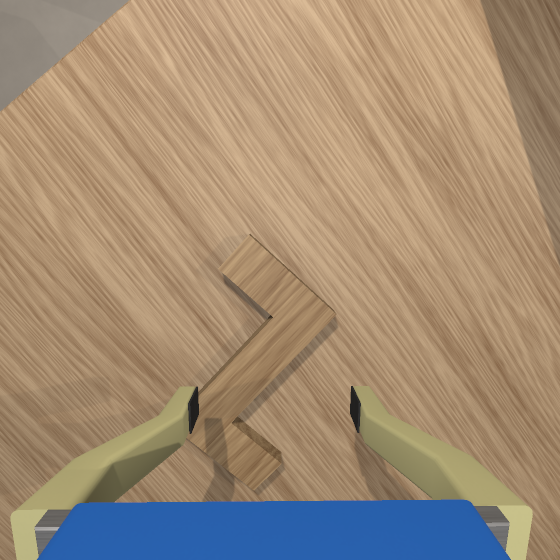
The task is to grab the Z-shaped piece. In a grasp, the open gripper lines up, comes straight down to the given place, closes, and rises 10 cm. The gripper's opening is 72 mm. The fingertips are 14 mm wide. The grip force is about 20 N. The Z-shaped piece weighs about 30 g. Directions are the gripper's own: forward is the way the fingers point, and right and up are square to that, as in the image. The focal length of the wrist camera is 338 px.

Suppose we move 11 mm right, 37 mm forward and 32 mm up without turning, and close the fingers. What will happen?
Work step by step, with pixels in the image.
Open fingertips: [231, 314] and [358, 314]
Their height above the table: 5 mm
Way in: clear.
The fingers overlap it by 6 mm from their tips.
Width at the pads: 42 mm
Once gripped, the pads press on it about 20° from head-on.
Weight: about 30 g
Center of mass: [252, 367], 40 mm horizontally from the middle of where it's gripped
The pads can hold that.
Answer: It's held firmly, and lifts cleanly.
